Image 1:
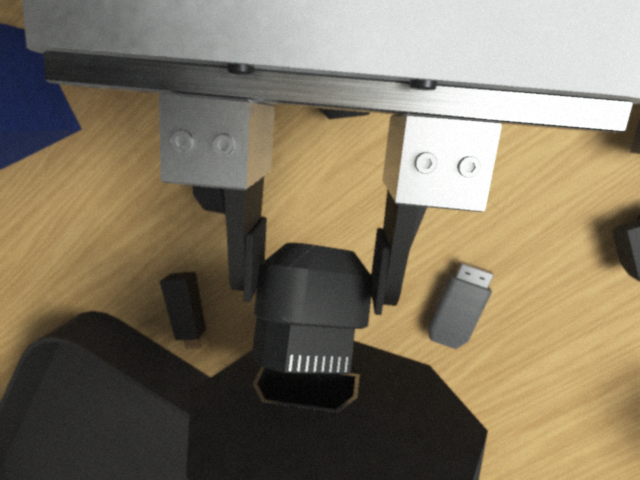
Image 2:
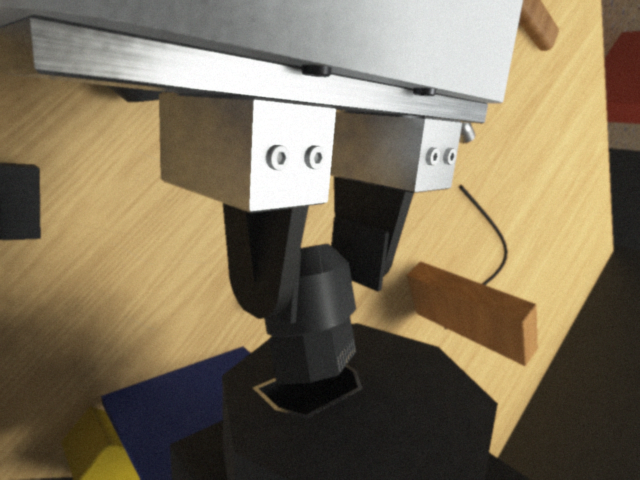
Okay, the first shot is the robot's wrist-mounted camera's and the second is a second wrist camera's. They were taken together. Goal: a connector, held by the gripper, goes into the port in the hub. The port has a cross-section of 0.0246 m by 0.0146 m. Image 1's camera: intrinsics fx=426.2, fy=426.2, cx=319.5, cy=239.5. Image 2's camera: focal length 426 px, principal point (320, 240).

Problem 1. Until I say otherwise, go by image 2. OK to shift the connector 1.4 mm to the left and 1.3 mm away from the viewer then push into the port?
No. Tilt the connector's tail end 13.2° to the right and 17.1° toward the viewer, pivoting on its leading end. Twist it 32.4° clockwise, as seen from its tail end. Then make that move, and slide it straight in.
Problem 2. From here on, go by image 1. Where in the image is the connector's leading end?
(306, 366)
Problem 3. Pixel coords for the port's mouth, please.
(305, 386)
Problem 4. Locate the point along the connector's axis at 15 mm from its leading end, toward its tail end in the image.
(313, 305)
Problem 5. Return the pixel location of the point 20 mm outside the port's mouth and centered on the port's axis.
(308, 314)
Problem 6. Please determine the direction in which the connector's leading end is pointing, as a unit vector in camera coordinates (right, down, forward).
[-0.12, 0.99, -0.09]
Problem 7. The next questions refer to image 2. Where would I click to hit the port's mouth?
(314, 385)
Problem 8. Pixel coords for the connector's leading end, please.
(321, 365)
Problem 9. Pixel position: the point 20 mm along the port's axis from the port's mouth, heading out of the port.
(318, 315)
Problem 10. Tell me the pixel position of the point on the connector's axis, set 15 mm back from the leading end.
(311, 305)
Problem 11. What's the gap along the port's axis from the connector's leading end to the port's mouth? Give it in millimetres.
7.0 mm
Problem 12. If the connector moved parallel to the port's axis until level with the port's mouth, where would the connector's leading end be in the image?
(319, 388)
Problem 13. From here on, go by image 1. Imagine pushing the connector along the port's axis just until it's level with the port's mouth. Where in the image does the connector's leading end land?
(304, 391)
